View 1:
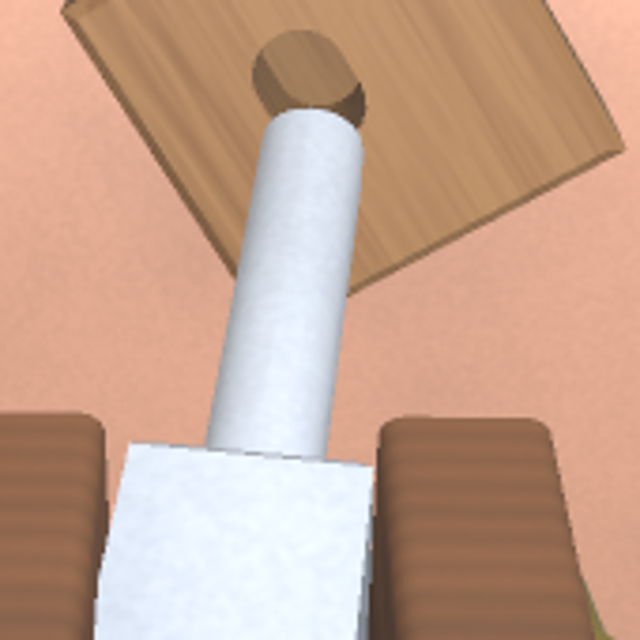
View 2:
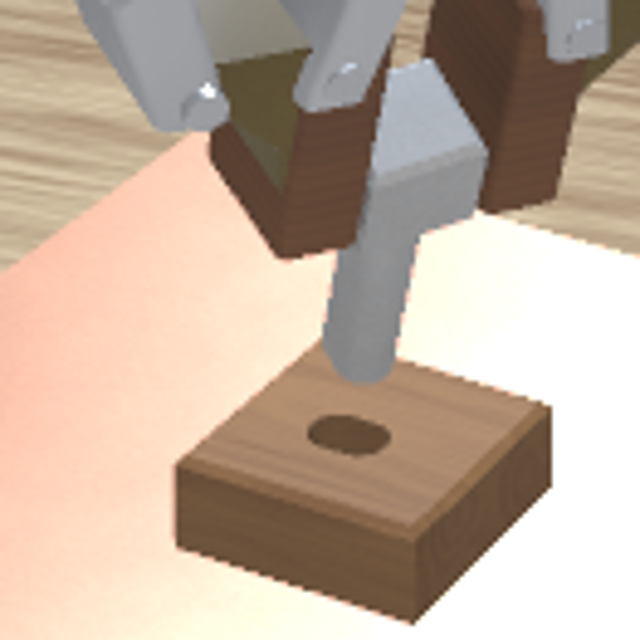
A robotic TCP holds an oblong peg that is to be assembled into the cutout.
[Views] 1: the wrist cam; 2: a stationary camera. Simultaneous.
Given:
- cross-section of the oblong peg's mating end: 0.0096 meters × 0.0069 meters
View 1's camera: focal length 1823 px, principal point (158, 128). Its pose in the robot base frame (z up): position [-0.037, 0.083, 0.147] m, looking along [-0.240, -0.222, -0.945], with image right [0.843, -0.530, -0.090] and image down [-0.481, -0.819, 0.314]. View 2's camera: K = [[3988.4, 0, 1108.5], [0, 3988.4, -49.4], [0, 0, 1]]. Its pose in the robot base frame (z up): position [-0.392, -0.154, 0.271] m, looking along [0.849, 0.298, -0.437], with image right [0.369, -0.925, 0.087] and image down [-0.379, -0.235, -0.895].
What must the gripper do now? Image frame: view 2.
Swing the oblong peg's back end 6° left and 24° farther from the camera, pivoting on its tip. Twist it 32° counterclockwise, as seen from its back end. Move the oblong peg 0.09 cm left and 0.10 cm farther from the camera. Then guide it straight in.
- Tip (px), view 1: (312, 159)
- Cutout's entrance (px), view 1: (309, 90)
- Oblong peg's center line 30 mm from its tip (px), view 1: (255, 518)
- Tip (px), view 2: (357, 349)
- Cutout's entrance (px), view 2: (349, 435)
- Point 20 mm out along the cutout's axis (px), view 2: (349, 284)
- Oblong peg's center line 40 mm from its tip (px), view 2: (399, 136)
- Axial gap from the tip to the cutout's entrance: 1.21 cm
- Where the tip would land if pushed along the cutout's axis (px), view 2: (357, 439)
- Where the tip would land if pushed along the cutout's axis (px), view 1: (313, 107)
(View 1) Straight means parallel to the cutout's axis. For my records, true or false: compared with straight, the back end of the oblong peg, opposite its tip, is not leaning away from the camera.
False
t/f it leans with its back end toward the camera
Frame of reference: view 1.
false
